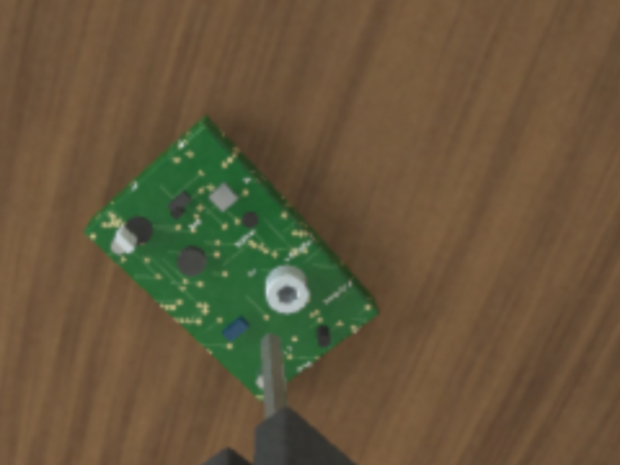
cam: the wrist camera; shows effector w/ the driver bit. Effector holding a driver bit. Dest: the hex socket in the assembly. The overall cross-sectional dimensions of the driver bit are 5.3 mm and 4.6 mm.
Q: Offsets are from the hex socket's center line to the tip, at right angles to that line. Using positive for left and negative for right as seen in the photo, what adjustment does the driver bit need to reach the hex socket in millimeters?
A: -4.8 mm

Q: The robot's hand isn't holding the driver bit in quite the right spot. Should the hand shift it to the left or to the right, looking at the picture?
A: It should shift it to the right.

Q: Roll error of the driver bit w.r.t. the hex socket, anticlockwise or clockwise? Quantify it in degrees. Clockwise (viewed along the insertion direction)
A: Unclear from this view: somewhere between 8.0° clockwise and 24.0° anticlockwise. I'd look again from closer, or from another side.

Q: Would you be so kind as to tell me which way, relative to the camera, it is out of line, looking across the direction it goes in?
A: Away from the camera

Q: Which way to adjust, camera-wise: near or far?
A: Near.

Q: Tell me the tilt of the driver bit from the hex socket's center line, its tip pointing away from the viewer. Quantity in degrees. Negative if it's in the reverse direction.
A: -0.3
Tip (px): [270, 342]
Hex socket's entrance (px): [287, 295]
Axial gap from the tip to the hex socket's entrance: 18.3 mm
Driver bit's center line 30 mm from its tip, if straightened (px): [273, 406]
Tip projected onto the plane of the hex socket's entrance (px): [269, 310]
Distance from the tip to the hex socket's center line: 6.3 mm
